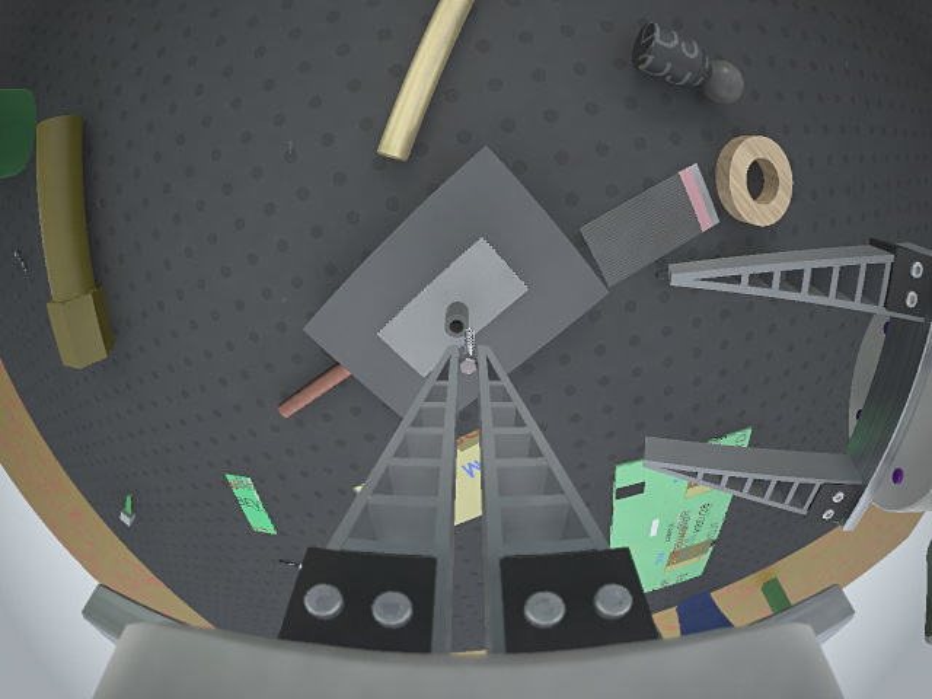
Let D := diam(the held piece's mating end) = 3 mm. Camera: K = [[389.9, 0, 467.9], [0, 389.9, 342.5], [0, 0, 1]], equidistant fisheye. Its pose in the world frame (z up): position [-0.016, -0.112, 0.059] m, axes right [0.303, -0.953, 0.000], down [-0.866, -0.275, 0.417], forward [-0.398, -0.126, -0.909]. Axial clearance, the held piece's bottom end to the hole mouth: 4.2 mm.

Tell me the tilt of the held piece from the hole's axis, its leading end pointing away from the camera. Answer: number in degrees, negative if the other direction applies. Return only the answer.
-5
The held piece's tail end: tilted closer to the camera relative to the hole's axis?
No
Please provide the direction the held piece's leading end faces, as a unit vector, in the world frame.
[0.08, 0.01, -1.00]
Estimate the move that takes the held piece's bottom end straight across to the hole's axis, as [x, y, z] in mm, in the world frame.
[-1.2, 3.9, 0.0]
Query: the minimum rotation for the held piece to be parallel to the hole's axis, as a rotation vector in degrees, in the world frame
[0, 5, 0]
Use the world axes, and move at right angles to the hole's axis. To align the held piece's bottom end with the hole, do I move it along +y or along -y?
+y
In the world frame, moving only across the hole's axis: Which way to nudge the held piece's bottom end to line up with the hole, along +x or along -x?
-x
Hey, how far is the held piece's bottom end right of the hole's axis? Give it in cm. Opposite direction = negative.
+0.40
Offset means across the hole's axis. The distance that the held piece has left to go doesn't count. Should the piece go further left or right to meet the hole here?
left
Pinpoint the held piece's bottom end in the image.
x=469, y=331
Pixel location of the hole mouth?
x=456, y=326
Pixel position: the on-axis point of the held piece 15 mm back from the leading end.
x=468, y=357
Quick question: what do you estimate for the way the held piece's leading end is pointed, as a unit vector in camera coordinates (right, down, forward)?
[0.02, -0.49, 0.87]
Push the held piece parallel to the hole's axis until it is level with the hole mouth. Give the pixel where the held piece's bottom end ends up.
x=469, y=326
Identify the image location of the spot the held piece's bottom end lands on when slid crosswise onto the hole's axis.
x=456, y=331
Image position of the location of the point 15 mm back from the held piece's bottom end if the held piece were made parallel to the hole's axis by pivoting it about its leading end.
x=469, y=353
